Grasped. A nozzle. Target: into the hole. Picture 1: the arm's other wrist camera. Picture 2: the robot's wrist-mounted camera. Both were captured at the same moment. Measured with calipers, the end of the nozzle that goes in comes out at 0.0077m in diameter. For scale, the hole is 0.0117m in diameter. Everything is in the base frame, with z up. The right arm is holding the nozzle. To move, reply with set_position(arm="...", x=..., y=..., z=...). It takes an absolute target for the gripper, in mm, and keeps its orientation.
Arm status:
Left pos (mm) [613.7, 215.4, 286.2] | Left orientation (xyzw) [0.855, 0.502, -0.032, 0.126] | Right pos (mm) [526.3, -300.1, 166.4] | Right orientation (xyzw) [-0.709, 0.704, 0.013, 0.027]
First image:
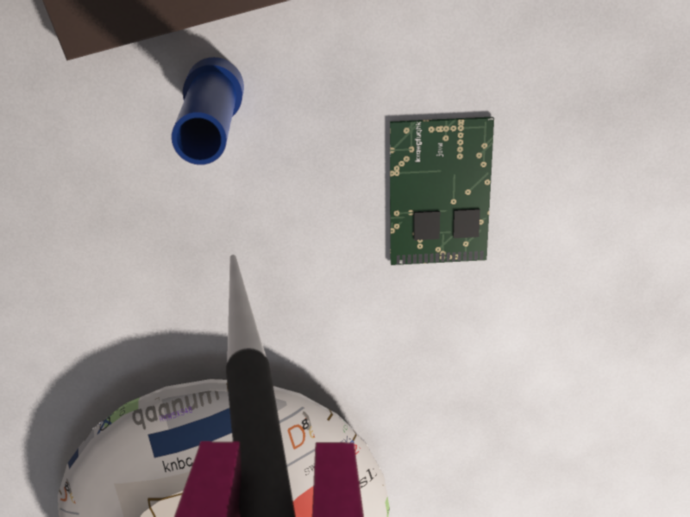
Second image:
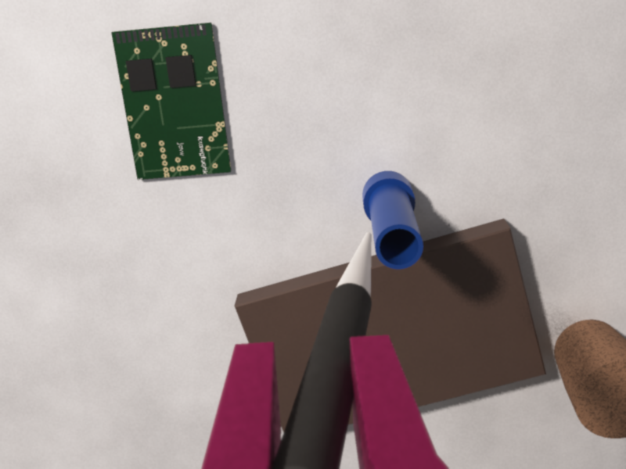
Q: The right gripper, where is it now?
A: [526.3, -300.1, 166.4]

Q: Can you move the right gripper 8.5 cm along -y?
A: set_position(arm="right", x=526.3, y=-385.1, z=166.4)
